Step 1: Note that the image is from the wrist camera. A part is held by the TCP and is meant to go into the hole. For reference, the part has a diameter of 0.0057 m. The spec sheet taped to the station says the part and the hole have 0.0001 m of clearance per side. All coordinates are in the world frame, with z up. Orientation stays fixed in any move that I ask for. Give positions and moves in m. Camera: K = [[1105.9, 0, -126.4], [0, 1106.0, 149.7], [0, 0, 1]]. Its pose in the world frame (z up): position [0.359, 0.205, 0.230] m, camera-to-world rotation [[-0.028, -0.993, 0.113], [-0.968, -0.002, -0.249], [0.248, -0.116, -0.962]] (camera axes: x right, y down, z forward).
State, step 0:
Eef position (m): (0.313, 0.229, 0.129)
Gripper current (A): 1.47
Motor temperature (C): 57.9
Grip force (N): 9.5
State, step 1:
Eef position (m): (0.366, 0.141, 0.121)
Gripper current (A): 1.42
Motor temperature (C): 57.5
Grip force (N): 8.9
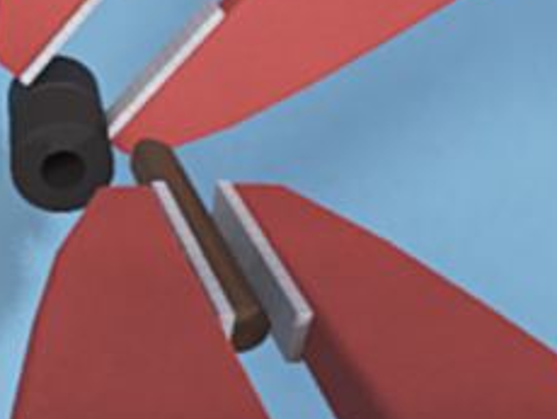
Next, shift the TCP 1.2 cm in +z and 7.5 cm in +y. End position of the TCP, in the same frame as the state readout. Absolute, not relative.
(0.366, 0.216, 0.133)
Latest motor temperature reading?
57.5 C
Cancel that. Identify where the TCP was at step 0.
(0.313, 0.229, 0.129)
